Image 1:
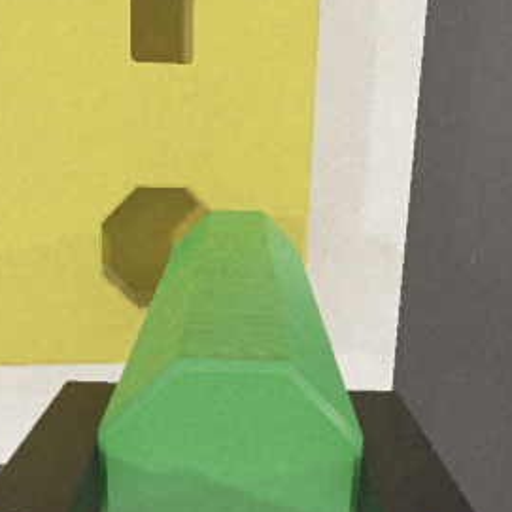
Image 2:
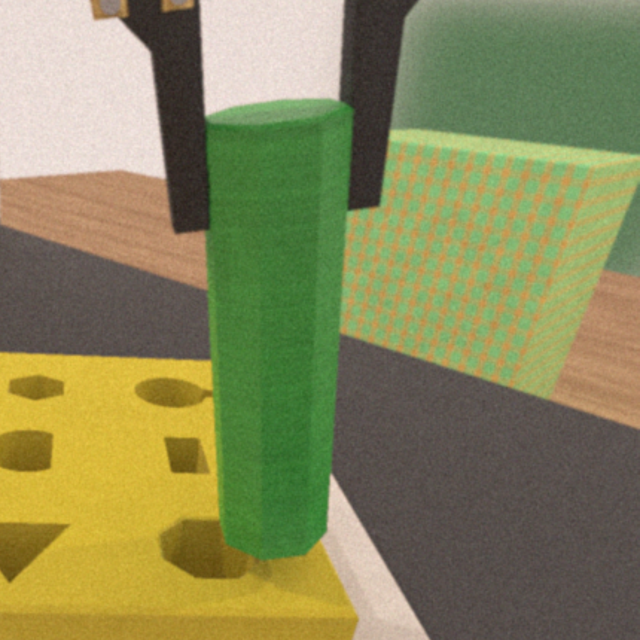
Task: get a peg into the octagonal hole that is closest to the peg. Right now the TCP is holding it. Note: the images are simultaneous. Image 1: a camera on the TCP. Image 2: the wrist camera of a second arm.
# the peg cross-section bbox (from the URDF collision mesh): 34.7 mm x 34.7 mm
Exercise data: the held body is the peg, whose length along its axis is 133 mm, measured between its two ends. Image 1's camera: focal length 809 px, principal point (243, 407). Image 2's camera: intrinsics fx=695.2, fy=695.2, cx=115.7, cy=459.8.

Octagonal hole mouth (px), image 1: (162, 249)
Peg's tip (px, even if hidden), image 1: (236, 271)
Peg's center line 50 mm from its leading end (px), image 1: (234, 318)
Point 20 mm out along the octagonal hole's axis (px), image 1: (169, 260)
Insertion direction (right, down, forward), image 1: [-0.19, -0.32, 0.93]
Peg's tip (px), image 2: (271, 527)
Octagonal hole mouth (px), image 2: (209, 545)
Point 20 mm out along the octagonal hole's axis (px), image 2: (216, 499)
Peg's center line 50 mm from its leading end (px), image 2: (272, 404)
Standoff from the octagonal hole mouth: 12 mm
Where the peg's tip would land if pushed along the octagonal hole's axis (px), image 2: (265, 554)
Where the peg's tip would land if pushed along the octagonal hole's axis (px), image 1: (229, 265)
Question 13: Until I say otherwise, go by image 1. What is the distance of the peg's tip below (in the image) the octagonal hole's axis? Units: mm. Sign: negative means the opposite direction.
5
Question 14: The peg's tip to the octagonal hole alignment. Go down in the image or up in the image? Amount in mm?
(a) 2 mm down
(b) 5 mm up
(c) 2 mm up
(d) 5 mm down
b
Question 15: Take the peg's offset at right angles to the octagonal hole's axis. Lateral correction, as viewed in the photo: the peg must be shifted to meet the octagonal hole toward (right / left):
Left
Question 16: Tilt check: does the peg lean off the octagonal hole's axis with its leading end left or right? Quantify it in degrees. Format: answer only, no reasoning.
Right, 10.6 degrees
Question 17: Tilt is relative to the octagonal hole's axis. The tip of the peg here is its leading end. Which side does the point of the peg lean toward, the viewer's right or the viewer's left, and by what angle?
The viewer's right, 10.6°
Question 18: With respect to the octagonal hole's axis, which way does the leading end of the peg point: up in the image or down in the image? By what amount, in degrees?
Up, 2.9 degrees
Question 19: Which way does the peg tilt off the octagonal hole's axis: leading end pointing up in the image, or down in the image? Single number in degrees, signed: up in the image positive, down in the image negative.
2.9
